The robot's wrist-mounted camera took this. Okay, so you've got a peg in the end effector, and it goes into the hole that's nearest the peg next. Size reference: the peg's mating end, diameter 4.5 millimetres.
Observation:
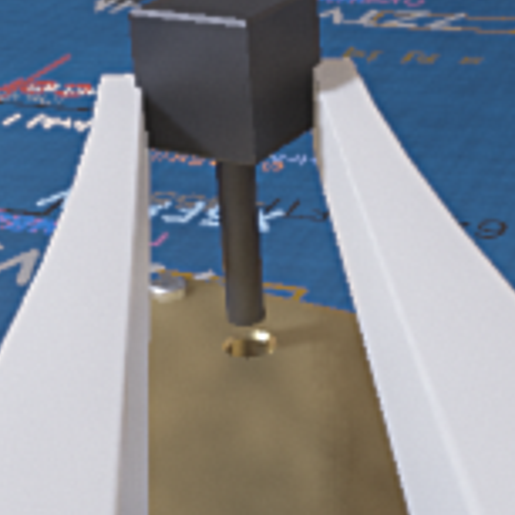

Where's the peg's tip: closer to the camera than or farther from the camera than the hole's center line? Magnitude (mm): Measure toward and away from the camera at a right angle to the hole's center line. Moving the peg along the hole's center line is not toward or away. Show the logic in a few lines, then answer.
Tip at [246, 317], hole at [249, 344]
Gap along the axis ≈ 3.5 mm
Pushed straight in, it lands at [247, 344]
Its miss has a component of 0.1 px farther from the camera
Scale that way ≈ 4.03 px/mm
Offset = 0.1 / 4.03 = 0.0 mm
Final answer: 0.0 mm

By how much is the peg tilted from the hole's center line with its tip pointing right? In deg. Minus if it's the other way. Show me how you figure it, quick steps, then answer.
Tip at [246, 317]
30 mm back along its center line: [228, 71]
If it were straight, that would be at [228, 70]
The difference has a component of 0.0 px right
At about 9.07 px/mm, that's 0.0 / 9.07 = 0.0 mm
Its rear end leans asin(0.0 / 30) = 0° that way
Final answer: 0

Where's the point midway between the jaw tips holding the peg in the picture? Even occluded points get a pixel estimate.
[228, 110]

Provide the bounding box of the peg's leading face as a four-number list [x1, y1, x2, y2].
[226, 308, 265, 326]

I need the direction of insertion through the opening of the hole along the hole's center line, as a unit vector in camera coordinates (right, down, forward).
[0.08, 0.96, 0.28]

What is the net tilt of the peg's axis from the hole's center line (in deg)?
0°

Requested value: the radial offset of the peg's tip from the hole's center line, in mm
0.2 mm
